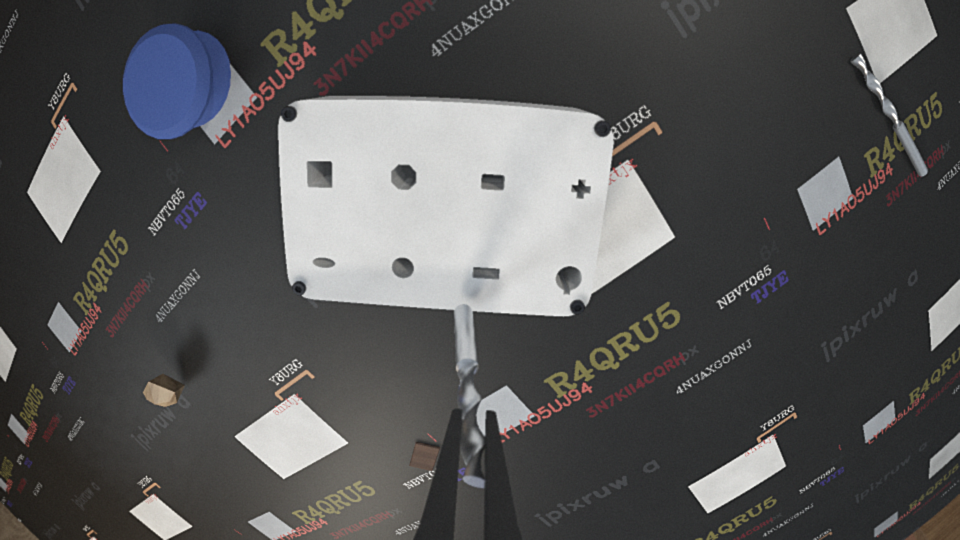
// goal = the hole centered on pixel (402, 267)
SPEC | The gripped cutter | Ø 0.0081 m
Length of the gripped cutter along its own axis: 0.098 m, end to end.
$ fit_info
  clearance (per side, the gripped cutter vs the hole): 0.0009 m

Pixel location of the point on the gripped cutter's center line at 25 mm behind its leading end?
[465, 341]
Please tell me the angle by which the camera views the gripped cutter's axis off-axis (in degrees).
28
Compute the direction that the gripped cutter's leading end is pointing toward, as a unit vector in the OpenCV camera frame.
[-0.06, -0.39, 0.92]
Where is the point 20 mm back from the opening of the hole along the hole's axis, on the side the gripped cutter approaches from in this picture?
[394, 287]
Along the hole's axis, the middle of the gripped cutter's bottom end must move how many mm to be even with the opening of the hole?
5 mm
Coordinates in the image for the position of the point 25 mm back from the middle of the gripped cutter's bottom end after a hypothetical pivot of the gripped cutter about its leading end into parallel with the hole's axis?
[460, 341]
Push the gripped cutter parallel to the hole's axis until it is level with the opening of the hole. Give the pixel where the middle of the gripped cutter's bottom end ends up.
[463, 306]
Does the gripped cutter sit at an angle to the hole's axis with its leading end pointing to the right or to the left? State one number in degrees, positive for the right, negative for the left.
-5
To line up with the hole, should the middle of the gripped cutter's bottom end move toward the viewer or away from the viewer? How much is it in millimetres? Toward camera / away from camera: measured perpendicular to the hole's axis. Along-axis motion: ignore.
11 mm toward
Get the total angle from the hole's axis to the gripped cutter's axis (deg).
5
